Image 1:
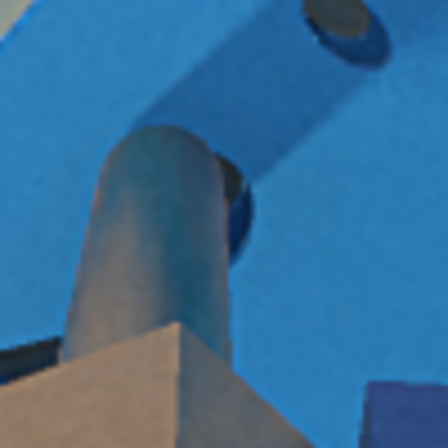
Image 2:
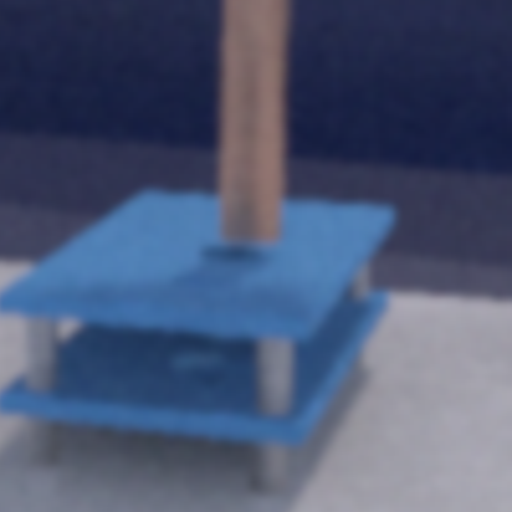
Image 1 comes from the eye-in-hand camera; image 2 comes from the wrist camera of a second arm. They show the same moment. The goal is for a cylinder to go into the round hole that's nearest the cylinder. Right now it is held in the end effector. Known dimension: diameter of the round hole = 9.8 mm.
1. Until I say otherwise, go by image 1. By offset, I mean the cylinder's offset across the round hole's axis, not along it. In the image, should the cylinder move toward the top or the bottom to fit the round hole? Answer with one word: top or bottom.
bottom
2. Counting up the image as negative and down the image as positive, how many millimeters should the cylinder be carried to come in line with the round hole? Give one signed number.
+2.3 mm
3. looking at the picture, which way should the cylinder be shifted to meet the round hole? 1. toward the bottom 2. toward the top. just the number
1
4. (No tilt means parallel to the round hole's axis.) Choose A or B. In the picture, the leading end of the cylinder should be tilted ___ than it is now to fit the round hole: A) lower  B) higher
A
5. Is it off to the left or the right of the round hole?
left
